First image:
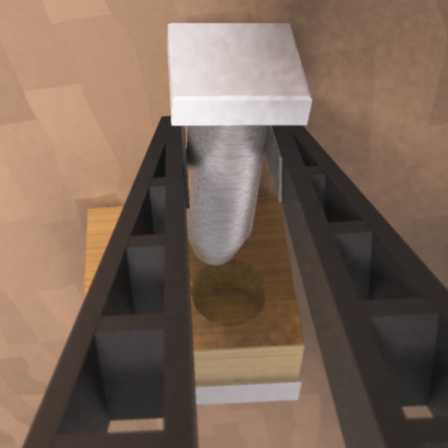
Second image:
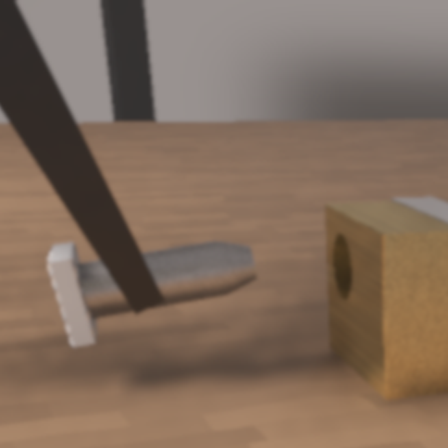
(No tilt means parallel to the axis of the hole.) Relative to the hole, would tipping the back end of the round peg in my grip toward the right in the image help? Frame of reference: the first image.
No
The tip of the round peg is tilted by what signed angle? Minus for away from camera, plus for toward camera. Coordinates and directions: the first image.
+8°
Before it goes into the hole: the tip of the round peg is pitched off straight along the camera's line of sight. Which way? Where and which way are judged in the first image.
Toward the lens
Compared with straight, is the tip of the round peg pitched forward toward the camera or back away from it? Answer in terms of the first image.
The tip is pitched forward toward the camera.
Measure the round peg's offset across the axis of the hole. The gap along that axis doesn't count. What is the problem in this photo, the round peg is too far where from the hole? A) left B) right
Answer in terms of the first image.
A
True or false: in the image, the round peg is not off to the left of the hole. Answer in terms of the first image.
False
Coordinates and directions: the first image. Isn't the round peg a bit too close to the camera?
Yes
